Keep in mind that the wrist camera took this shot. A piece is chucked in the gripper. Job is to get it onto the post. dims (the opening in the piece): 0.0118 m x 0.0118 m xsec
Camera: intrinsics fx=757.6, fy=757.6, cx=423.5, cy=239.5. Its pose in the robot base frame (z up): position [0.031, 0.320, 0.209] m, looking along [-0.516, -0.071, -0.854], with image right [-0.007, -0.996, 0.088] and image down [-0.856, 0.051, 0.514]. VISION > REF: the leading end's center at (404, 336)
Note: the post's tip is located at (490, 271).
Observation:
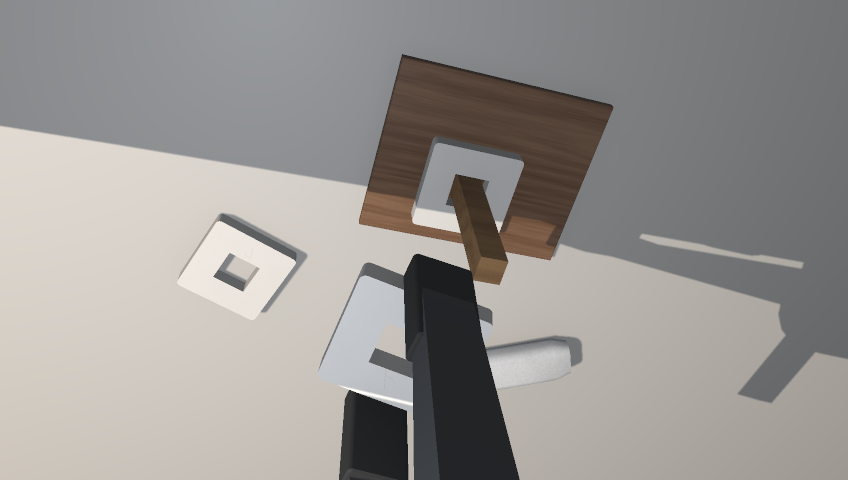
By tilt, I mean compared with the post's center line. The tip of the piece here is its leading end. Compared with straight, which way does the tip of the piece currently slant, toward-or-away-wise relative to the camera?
Away from the camera
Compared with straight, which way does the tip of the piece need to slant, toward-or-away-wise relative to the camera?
Toward the camera
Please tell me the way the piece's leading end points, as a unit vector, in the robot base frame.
[-0.03, -0.16, -0.99]
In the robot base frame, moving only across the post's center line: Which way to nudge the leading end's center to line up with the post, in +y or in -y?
-y
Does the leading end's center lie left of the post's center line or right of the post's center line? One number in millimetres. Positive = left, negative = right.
24.5
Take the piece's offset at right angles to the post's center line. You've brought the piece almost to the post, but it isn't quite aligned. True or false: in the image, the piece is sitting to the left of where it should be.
True
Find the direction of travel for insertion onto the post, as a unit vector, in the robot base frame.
[0.00, 0.00, -1.00]
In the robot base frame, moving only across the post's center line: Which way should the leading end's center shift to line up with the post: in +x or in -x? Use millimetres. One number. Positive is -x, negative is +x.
9.3
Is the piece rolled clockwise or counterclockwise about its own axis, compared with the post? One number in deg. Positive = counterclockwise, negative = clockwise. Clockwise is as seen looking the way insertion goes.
-7
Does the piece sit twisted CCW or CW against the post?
It sits twisted 7° CW.
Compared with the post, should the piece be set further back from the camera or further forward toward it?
Further back
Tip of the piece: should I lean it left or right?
Left.
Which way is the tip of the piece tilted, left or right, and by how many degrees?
Right, 9 degrees
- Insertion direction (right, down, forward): [-0.09, -0.51, 0.85]
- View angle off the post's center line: 35°
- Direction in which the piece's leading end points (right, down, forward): [0.07, -0.49, 0.87]
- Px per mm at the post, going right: 3.6
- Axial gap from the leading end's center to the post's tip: 38.9 mm
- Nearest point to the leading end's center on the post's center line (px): (517, 360)
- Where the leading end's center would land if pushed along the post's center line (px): (395, 247)
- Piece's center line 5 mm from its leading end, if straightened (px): (406, 350)
